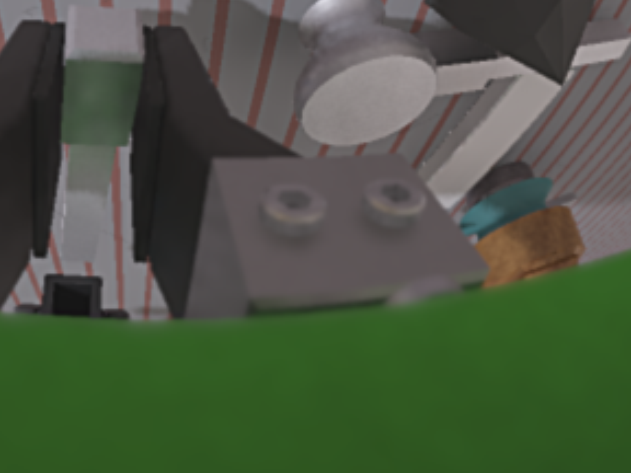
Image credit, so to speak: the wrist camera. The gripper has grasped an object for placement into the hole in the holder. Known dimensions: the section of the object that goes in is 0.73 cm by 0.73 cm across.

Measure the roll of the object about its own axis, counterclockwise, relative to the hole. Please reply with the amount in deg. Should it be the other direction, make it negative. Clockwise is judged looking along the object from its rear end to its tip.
1.9
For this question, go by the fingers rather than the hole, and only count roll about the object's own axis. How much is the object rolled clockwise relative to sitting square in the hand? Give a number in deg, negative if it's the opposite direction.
-1.9
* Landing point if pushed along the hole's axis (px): (77, 254)
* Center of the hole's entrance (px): (71, 300)
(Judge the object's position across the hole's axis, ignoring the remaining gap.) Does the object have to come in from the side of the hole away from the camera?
Yes
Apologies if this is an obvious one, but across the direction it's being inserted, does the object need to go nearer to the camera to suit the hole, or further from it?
nearer
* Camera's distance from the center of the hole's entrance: 13.5 cm
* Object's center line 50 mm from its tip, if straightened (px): (82, 105)
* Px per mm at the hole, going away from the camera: 4.2
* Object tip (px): (77, 247)
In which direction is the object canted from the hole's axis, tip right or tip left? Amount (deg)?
Left, 2.3 degrees
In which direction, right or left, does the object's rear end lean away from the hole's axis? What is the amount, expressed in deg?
Right, 2.3 degrees
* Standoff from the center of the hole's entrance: 4.2 mm
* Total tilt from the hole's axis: 2.5 degrees
